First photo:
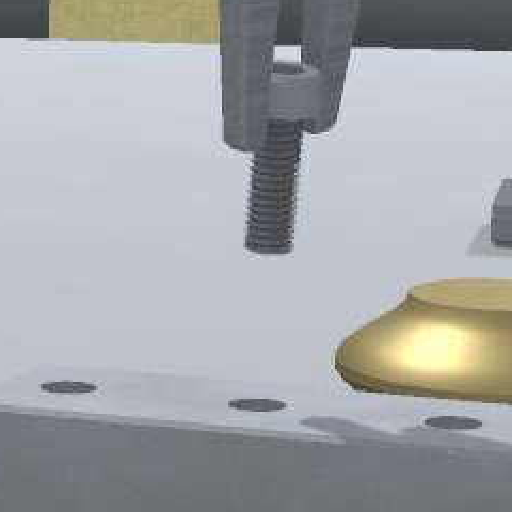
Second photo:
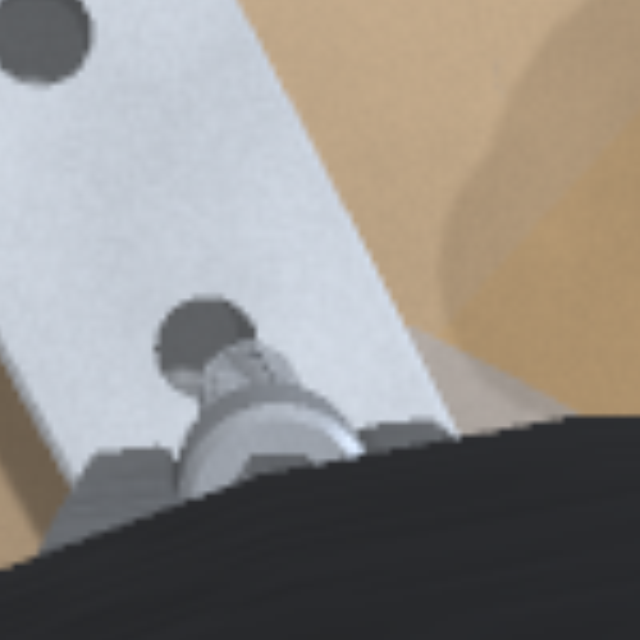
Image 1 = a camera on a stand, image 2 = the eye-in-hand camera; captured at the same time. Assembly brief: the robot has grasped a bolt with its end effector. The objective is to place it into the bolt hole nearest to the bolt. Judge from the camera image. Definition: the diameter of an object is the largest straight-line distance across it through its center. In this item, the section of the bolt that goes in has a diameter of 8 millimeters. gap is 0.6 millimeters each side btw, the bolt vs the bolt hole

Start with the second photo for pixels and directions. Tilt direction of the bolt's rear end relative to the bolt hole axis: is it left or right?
left
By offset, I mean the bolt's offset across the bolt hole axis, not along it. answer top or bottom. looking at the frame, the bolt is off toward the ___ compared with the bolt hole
bottom
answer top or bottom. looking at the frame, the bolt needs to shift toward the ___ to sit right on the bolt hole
top
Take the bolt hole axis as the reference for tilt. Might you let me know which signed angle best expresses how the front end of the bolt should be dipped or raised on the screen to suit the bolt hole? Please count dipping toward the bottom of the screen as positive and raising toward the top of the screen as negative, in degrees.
+7.5°
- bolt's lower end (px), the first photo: [268, 247]
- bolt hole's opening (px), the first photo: [257, 404]
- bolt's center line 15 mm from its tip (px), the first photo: [276, 155]
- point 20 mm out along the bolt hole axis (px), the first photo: [261, 279]
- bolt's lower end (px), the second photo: [247, 391]
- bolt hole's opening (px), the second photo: [206, 348]
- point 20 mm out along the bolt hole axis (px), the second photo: [235, 371]
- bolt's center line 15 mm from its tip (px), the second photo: [262, 443]
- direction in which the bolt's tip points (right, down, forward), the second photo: [-0.02, -0.30, 0.95]
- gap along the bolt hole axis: 25 mm
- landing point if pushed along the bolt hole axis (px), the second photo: [210, 359]
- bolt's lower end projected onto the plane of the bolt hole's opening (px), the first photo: [263, 405]
